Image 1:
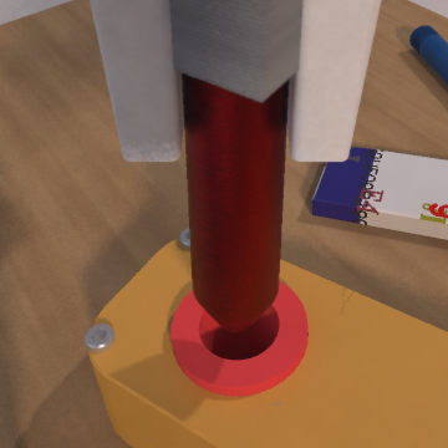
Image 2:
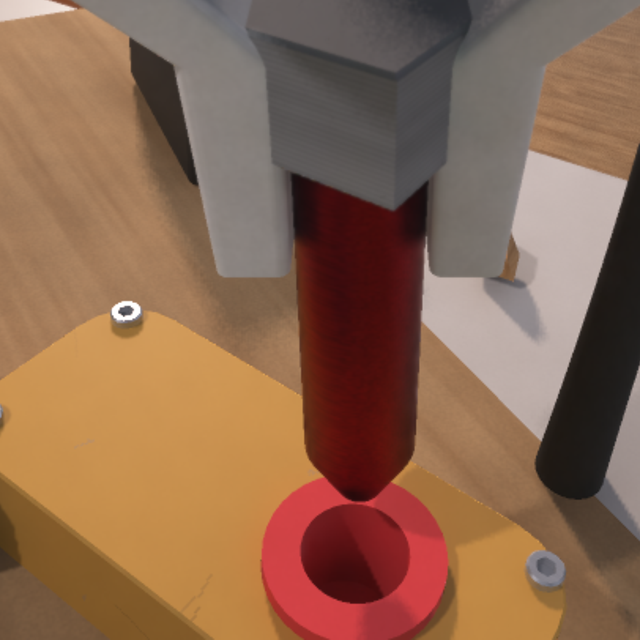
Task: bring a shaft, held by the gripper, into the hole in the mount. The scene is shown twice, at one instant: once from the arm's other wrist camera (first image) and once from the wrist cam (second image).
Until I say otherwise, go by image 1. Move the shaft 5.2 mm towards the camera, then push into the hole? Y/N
No. That move goes the wrong way. Tilt the shaft's top 5° left, pivoting on its lower end. Move the shaft 5.2 mm away from the camera. Then guide it straight in.
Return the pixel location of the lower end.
[235, 317]
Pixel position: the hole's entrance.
[238, 324]
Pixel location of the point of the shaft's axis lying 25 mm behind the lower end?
[235, 218]
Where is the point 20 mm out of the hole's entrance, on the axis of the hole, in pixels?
[229, 253]
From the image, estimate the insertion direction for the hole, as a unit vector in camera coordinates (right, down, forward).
[0.09, 0.84, 0.54]
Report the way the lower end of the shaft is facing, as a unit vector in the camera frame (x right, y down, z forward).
[0.00, 0.84, 0.55]
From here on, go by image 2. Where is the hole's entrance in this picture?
[355, 551]
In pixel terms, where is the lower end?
[359, 482]
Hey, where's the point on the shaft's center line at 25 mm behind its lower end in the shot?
[359, 356]
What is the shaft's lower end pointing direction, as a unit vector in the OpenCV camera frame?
[0.00, 0.84, 0.55]
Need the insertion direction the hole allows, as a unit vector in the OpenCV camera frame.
[-0.09, 0.83, 0.55]
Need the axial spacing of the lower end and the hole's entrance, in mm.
8.7
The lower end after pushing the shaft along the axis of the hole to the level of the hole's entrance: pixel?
[354, 519]
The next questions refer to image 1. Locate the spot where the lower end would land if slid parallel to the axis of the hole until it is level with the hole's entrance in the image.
[239, 347]
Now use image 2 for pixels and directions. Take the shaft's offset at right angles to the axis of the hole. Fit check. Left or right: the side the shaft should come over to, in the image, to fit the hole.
Right
